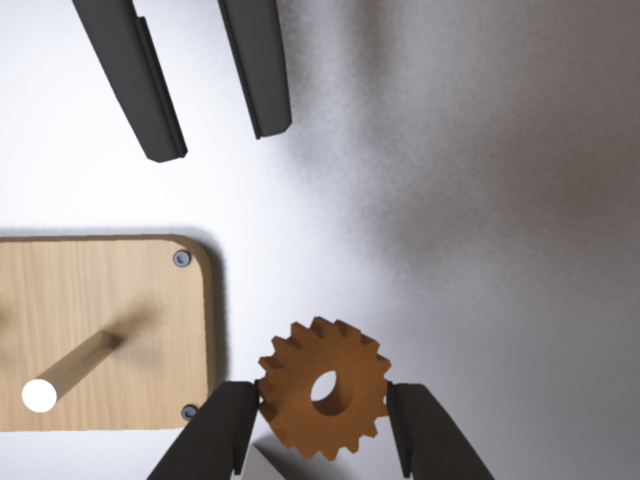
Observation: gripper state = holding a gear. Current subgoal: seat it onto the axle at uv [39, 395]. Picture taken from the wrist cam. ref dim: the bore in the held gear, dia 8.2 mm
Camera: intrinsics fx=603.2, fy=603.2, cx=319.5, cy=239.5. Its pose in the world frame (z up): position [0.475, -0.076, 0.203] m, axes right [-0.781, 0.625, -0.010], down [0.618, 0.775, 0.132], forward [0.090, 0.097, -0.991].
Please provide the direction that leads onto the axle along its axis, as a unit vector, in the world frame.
[0.00, 0.00, -1.00]
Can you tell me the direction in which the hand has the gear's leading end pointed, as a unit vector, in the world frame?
[0.31, -0.17, -0.93]
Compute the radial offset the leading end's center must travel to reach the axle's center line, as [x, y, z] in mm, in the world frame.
[56.6, -30.7, 0.0]
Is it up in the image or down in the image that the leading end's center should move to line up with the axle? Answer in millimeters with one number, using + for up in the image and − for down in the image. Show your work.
Leading end at [316, 379], axle at [39, 395]
Gap along the axis ≈ 19.4 mm
Pushed straight on, it lands at [317, 348]
Its miss has a component of 48.6 px up in the image
Scale that way ≈ 4.26 px/mm
Offset = 48.6 / 4.26 = 11.4 mm
=> -11.4
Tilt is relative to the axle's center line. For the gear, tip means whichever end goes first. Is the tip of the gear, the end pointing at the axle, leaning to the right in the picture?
No
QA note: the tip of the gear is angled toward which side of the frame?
Left
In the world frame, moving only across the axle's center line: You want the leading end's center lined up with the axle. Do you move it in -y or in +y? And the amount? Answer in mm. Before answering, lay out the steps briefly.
Move right ≈ -63.3 mm, along [-0.78, 0.62, 0.00]
Move down in the image ≈ 11.4 mm, along [0.62, 0.78, 0.00]
y: -63.3 × 0.62 + 11.4 × 0.78 = -30.4 mm
=> -y, 30.4 mm
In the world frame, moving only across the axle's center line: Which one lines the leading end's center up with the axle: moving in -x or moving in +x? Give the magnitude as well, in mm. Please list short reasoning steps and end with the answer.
Move right ≈ -63.3 mm, along [-0.78, 0.62, 0.00]
Move down in the image ≈ 11.4 mm, along [0.62, 0.78, 0.00]
x: -63.3 × -0.78 + 11.4 × 0.62 = 56.4 mm
=> +x, 56.4 mm
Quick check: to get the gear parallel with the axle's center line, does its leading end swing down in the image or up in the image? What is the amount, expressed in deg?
up, 4°
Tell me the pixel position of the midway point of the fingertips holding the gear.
[323, 392]
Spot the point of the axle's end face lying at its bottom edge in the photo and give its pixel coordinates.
[40, 411]
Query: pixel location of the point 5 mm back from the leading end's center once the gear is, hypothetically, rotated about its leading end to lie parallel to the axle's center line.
[315, 389]
